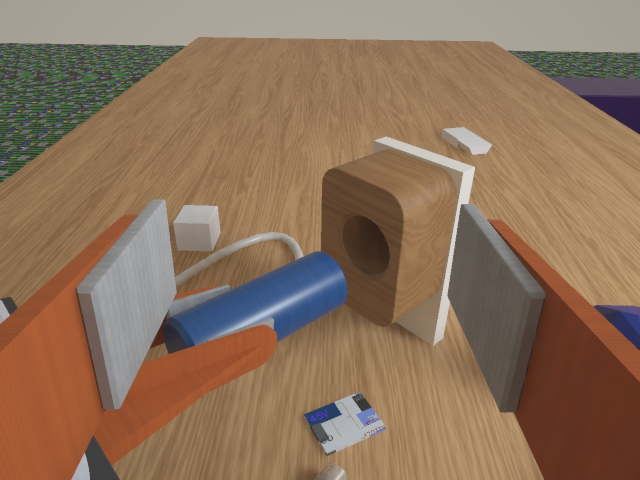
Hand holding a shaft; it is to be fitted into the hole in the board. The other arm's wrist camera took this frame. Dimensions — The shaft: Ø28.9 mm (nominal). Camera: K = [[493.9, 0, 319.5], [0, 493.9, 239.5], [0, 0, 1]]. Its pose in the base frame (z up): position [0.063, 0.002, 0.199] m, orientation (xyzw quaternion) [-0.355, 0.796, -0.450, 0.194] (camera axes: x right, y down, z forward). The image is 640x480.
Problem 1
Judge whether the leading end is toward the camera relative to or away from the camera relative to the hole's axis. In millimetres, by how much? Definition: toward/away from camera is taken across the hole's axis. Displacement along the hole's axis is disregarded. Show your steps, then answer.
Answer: Leading end at (328, 278), hole at (362, 247)
Gap along the axis ≈ 20.0 mm
Pushed straight in, it lands at (357, 262)
Its miss has a component of 11.4 px away from the camera
Scale that way ≈ 1.27 px/mm
Offset = 11.4 / 1.27 = 9.0 mm
Answer: Away, 9.0 mm
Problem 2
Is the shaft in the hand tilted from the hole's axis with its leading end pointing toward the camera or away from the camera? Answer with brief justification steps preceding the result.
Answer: If it were straight, the shaft would be seen about 56° from end-on
It's seen about 54° from end-on
Its back end leans 56 - 54 = 2° toward the camera, so its leading end points away from the camera
Answer: Away
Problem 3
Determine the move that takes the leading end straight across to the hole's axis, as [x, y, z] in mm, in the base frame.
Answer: [-2.5, 0.0, 10.3]
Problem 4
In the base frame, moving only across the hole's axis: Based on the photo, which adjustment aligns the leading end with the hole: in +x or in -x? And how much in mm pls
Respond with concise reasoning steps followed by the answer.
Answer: Move down in the image ≈ -5.6 mm, along [-0.70, 0.00, -0.72]
Move away from the camera ≈ -9.0 mm, along [0.72, 0.00, -0.70]
x: -5.6 × -0.7 + -9.0 × 0.72 = -2.6 mm
Answer: -x, 2.6 mm
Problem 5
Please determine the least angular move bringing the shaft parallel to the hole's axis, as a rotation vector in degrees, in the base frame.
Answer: [-2, 0, -1]
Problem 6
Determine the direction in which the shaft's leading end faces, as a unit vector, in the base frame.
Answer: [0.01, -1.00, -0.03]
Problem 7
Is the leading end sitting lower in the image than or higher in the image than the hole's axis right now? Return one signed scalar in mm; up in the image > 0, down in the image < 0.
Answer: -5.6
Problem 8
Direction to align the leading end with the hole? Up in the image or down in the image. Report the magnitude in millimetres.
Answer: Up, 5.6 mm
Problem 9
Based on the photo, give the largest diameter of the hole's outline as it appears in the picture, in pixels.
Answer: 65 px
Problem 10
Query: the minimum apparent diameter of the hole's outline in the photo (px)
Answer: 41 px
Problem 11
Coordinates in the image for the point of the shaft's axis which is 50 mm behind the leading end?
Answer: (241, 322)
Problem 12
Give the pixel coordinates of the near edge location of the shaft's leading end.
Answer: (342, 271)
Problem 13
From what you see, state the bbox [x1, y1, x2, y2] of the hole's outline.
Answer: [340, 216, 387, 277]
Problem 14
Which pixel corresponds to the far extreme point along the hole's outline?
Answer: (345, 256)
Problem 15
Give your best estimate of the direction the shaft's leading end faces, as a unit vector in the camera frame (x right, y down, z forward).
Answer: [0.73, -0.32, 0.60]
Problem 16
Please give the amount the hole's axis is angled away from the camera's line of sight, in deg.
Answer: 51°
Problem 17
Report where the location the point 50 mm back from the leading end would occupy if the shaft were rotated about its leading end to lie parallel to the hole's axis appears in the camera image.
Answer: (241, 324)
